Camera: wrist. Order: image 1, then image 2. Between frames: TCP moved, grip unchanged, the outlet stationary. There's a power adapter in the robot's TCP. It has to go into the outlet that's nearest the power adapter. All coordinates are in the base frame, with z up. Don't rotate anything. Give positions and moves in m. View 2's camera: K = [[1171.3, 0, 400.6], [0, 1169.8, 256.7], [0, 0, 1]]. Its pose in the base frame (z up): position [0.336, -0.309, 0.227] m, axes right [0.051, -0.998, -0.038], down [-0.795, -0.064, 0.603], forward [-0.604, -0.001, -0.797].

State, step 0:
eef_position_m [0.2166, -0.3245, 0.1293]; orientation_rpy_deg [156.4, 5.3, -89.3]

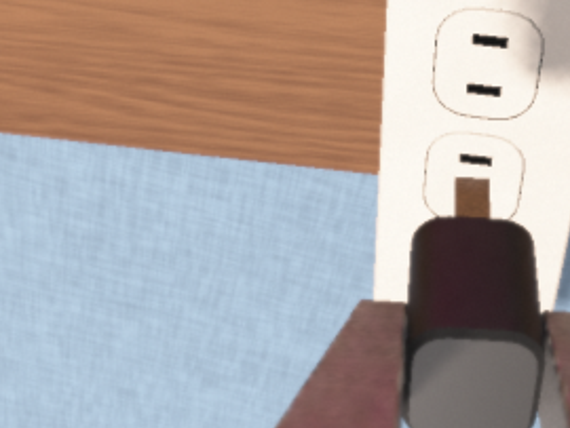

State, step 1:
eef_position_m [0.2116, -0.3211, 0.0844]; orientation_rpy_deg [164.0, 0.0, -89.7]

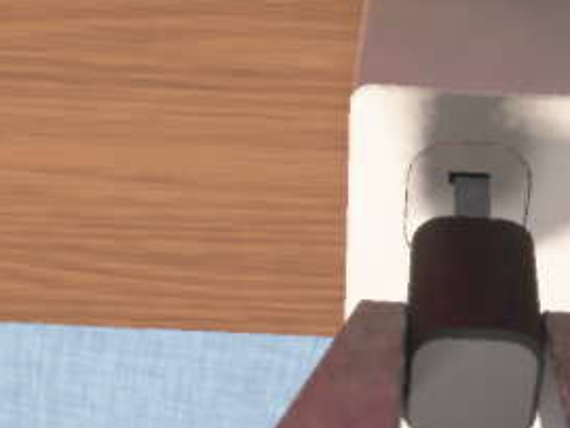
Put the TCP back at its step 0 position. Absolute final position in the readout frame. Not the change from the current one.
[0.2166, -0.3245, 0.1293]
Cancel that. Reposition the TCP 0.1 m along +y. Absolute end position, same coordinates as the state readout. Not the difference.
[0.2116, -0.2211, 0.0844]
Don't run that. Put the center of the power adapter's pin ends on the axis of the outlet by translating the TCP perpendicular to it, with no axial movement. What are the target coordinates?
[0.2117, -0.3207, 0.0844]
